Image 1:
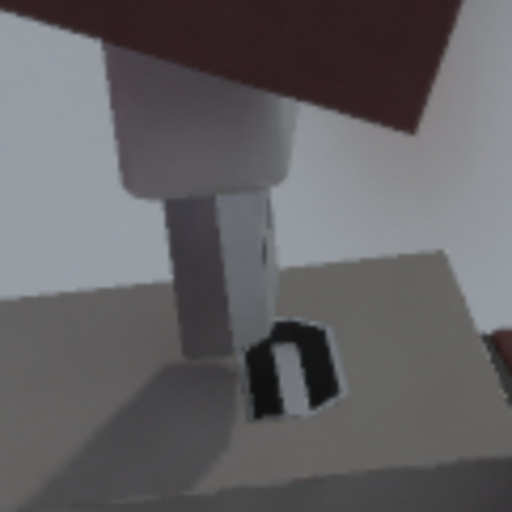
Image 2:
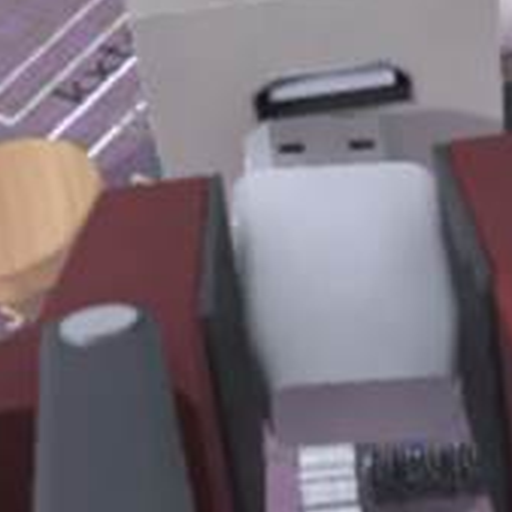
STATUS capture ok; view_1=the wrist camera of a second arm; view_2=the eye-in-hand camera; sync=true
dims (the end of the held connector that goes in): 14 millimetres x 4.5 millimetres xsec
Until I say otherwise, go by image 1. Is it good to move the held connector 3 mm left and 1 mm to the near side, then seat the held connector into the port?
No. That move goes the wrong way. Roll the held connector 7° counterclockwise, as seen from its back end. Move the held connector 3 mm right and 1 mm to the near side. Then push it straight in.
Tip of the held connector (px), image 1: [234, 311]
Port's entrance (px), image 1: [290, 365]
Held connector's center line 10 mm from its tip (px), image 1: [213, 133]
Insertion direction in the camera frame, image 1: [0.08, 0.88, 0.46]
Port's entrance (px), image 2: [332, 91]
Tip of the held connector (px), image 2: [322, 136]
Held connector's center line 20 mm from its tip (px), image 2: [345, 289]
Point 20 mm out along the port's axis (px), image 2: [356, 237]
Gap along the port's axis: 3 mm
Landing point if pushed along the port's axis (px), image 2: [319, 116]
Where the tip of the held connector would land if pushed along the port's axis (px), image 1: [240, 361]

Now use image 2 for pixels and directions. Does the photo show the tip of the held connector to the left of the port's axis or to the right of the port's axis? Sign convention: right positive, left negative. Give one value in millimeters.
-2

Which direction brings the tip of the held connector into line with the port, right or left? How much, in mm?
Right, 2 mm
